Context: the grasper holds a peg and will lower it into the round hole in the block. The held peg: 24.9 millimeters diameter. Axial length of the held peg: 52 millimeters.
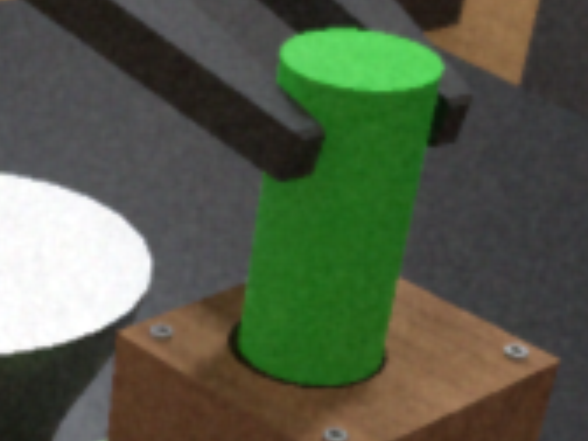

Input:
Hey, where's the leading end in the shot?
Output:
(310, 347)
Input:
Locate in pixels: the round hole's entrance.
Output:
(306, 347)
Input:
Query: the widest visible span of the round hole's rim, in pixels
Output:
161 px
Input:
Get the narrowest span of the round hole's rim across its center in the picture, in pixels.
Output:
78 px
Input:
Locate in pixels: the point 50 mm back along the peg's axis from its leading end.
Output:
(359, 69)
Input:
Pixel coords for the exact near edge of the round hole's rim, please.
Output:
(299, 387)
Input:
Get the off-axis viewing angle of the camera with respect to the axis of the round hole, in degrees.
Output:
61 degrees
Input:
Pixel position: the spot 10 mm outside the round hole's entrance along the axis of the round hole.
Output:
(315, 296)
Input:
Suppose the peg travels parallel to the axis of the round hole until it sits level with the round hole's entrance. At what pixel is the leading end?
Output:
(310, 348)
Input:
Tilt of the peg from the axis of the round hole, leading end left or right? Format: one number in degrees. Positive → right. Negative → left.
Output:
0
